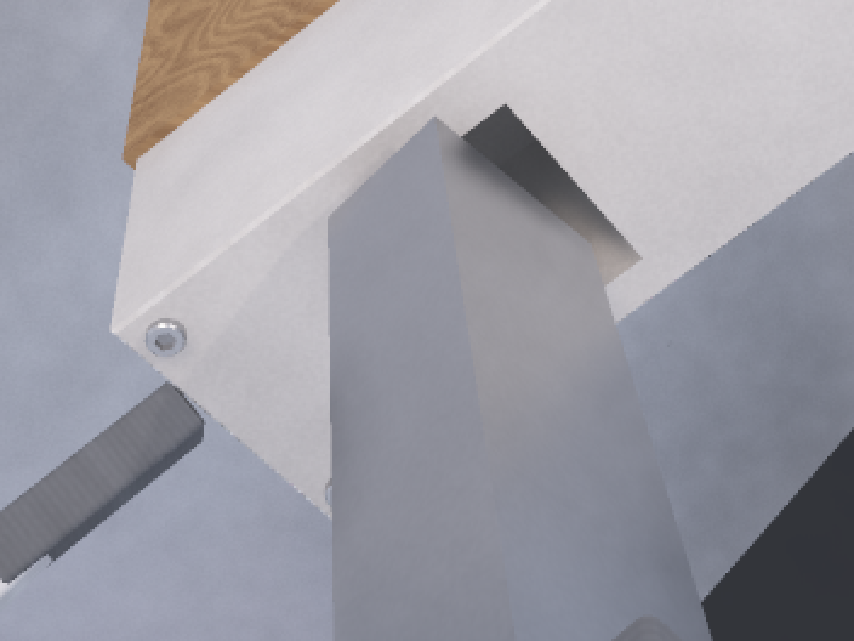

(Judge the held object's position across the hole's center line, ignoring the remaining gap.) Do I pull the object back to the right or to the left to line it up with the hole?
right
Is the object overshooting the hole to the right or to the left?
left
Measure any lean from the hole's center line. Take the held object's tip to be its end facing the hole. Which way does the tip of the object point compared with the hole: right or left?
Right
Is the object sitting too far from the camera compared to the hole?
No
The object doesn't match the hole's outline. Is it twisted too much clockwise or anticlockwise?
anticlockwise
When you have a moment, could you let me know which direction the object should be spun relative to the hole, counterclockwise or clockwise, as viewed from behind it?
Clockwise
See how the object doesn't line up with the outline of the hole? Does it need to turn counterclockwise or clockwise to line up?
clockwise
